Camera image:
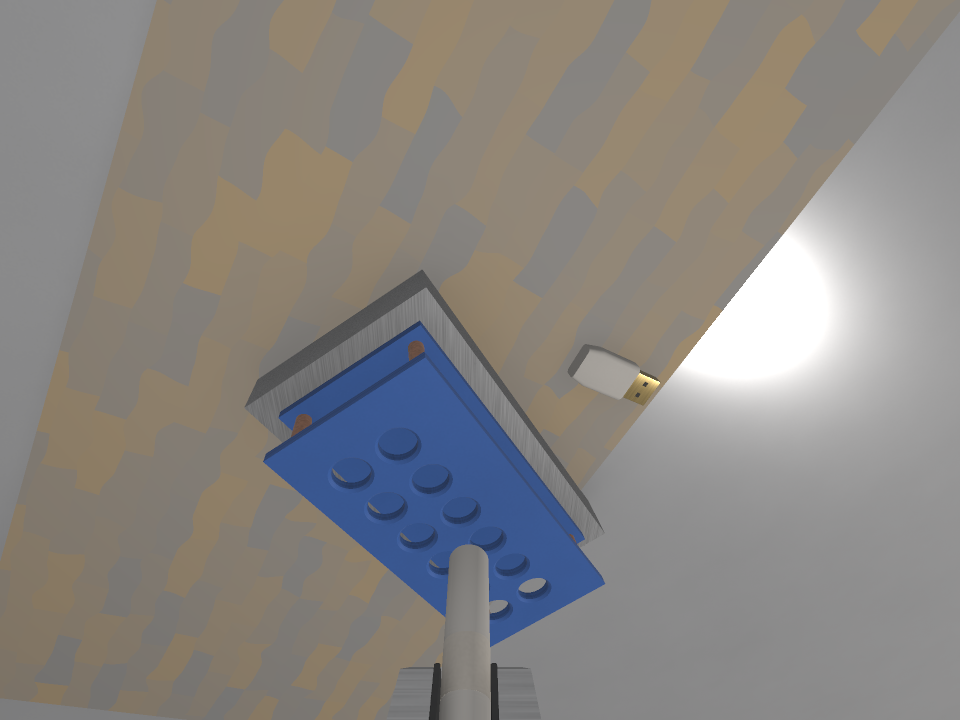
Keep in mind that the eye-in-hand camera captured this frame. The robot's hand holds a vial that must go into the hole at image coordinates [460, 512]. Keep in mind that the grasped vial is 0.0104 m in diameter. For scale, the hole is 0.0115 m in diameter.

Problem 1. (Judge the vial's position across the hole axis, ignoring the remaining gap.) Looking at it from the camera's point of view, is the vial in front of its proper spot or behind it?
front
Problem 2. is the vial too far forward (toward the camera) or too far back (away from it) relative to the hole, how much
too far forward, 8.1 mm
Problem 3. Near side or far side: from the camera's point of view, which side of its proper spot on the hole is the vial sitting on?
Near side
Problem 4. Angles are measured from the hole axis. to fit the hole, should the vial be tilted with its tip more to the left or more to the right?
left
